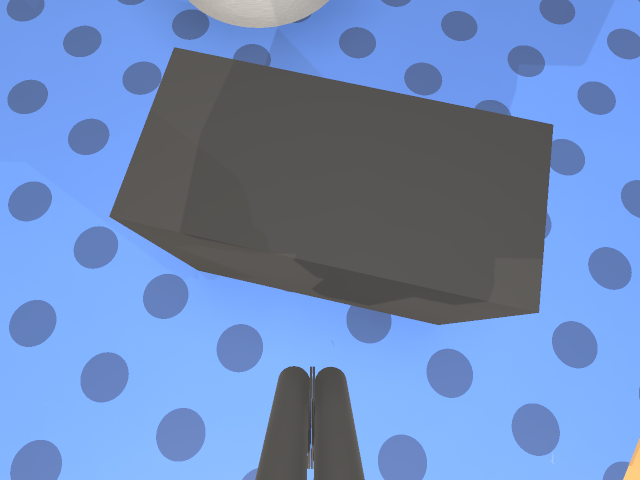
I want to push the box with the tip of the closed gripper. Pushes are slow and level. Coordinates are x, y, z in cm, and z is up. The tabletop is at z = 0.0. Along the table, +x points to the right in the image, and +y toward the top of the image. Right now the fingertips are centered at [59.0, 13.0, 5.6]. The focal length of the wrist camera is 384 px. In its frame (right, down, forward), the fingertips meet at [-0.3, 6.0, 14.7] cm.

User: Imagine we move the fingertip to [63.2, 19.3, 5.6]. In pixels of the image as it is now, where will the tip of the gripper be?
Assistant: [410, 236]

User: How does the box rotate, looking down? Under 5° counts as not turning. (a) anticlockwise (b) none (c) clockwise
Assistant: a

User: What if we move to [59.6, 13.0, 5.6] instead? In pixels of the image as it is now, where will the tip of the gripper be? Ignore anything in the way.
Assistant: [327, 395]

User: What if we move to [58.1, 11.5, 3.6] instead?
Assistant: [288, 425]

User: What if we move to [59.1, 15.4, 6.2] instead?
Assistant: [315, 328]

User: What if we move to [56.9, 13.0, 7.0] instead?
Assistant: [251, 398]
